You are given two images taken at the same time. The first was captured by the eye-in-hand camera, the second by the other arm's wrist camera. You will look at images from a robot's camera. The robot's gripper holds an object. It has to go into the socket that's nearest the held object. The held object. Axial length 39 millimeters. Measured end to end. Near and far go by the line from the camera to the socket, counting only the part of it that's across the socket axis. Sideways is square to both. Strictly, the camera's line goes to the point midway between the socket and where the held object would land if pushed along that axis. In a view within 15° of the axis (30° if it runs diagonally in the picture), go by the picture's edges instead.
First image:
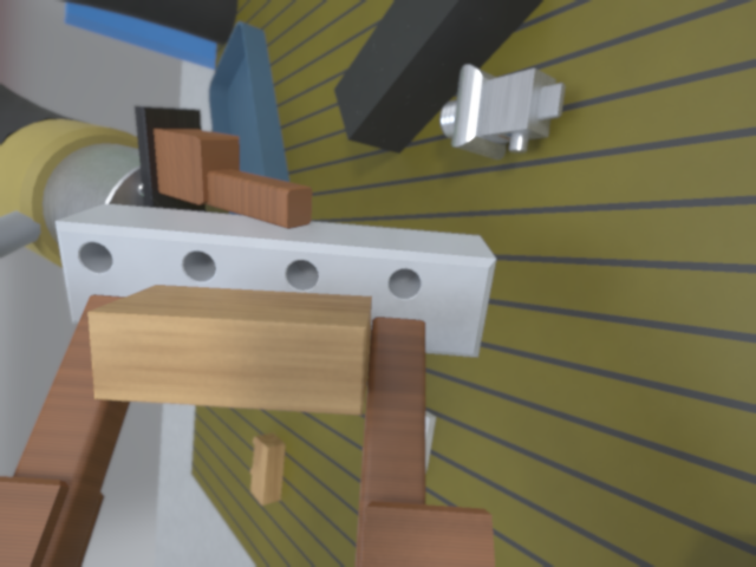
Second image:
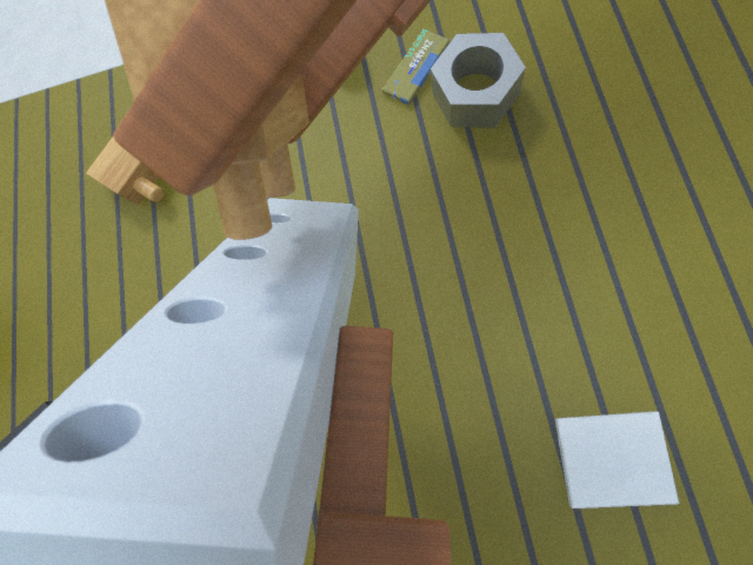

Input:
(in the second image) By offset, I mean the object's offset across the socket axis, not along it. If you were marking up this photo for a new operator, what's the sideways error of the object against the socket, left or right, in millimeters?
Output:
Right, 1.0 mm
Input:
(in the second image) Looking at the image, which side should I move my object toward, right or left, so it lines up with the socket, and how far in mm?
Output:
Left, 1.0 mm
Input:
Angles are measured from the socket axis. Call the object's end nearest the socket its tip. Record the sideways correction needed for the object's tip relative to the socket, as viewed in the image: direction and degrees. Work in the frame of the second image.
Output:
Left, 10°
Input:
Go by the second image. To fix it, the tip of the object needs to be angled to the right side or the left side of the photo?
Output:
It needs to be angled to the left side.
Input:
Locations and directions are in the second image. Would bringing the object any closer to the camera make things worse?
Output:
Yes
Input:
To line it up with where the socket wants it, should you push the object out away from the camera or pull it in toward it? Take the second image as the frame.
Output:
Push out
